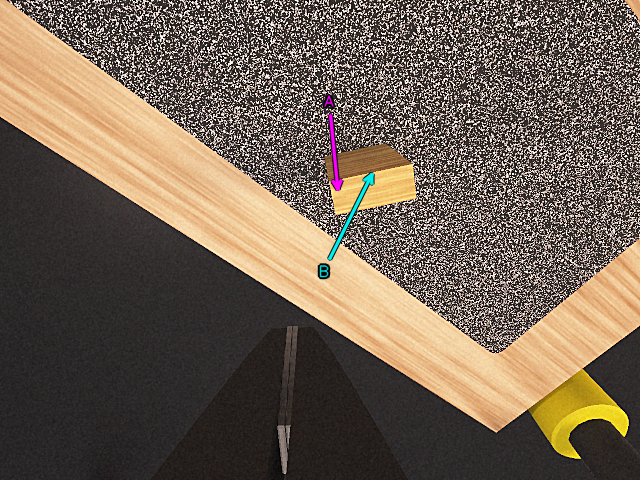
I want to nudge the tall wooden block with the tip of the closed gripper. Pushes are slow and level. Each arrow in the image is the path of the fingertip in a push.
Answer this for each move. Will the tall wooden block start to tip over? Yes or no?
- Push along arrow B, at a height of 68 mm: Yes
